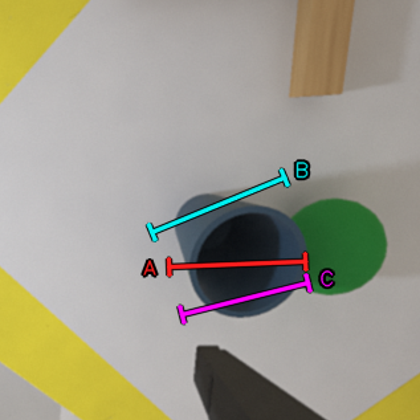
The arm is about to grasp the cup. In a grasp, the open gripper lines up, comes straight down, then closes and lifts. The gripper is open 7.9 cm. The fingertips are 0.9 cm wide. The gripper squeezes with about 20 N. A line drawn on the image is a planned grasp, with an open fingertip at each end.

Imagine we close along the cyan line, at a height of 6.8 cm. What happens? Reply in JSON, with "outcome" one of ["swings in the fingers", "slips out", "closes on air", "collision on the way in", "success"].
{"outcome": "slips out"}
